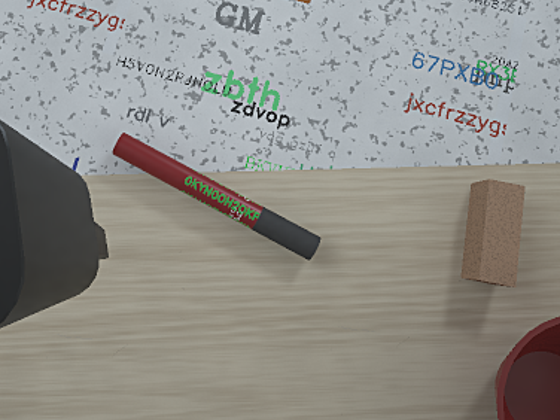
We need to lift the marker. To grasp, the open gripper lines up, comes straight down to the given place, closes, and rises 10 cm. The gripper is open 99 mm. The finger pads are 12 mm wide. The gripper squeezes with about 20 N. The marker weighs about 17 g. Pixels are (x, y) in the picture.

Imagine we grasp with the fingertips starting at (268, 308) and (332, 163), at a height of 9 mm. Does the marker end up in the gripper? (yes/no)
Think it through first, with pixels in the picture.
Way in: clear.
The fingers overlap it by 7 mm from their tips.
Width at the pads: 15 mm
Once gripped, the pads press on it about 5° from head-on.
Weight: about 17 g
Center of mass: (215, 195), 59 mm horizontally from the middle of where it's gripped
The pads can hold that.
Answer: yes
